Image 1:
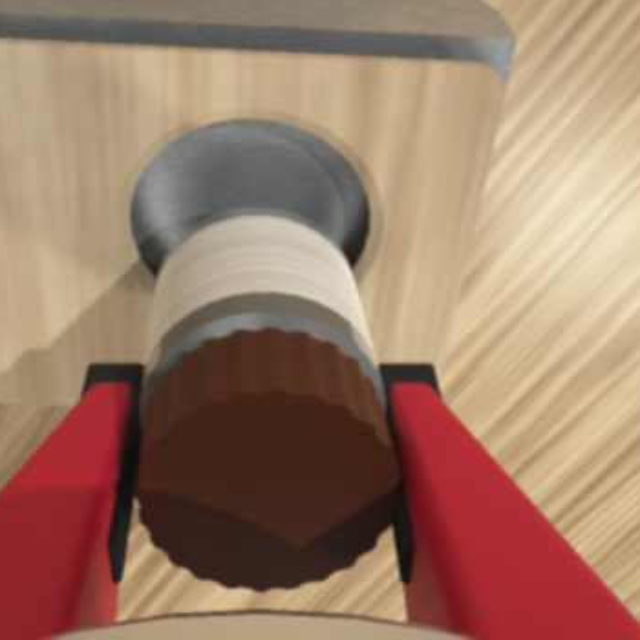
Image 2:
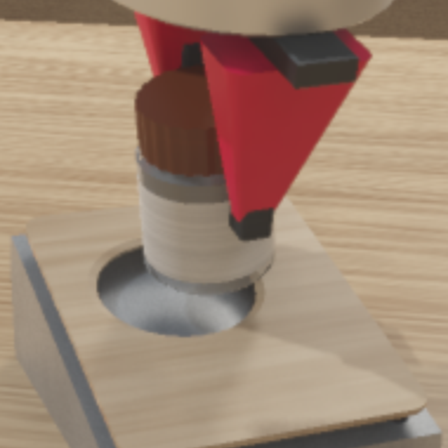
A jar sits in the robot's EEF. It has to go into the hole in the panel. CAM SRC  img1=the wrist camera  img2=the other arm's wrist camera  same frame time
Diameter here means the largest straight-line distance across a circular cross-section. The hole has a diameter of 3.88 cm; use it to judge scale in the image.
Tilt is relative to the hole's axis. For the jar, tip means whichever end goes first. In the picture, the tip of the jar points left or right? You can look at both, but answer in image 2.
right
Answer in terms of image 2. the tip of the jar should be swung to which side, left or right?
left
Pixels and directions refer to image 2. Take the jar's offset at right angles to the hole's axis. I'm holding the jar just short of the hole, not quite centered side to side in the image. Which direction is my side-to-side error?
Rightward.
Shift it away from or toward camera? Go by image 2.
Toward
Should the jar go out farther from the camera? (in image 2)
No
